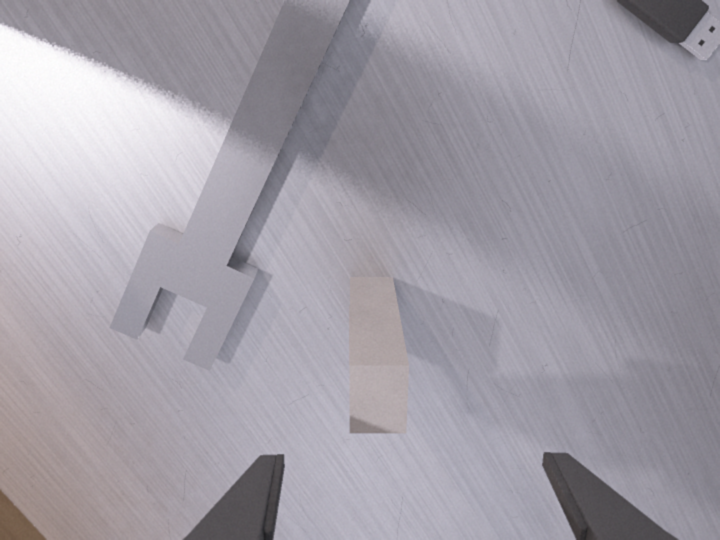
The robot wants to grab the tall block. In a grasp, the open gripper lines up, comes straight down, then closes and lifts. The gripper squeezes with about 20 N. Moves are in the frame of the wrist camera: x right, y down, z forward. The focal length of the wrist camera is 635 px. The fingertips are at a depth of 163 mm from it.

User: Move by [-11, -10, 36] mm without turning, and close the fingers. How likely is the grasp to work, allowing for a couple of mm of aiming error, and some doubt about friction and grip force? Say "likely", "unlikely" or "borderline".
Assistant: likely

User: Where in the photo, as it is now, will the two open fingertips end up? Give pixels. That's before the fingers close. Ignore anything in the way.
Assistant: [263, 392] and [474, 391]
